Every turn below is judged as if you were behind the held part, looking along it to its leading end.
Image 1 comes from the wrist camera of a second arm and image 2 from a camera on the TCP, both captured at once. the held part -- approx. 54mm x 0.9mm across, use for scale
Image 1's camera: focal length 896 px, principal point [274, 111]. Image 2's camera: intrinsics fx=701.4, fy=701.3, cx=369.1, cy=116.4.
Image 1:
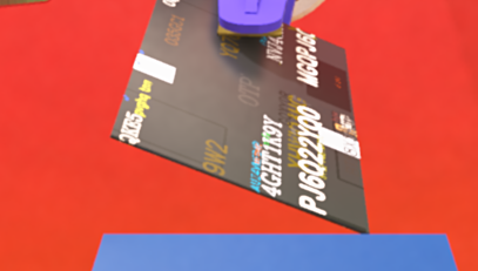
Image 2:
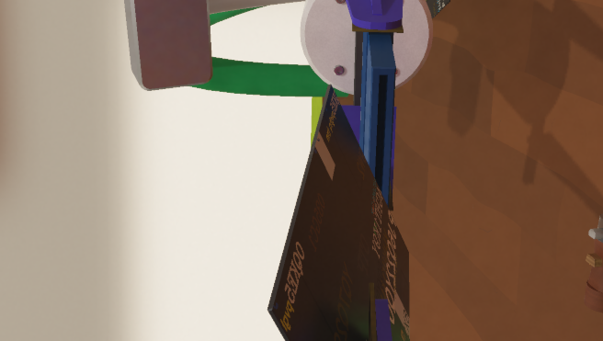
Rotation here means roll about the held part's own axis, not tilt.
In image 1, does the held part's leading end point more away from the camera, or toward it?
toward
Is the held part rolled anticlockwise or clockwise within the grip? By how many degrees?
anticlockwise, 23.1°
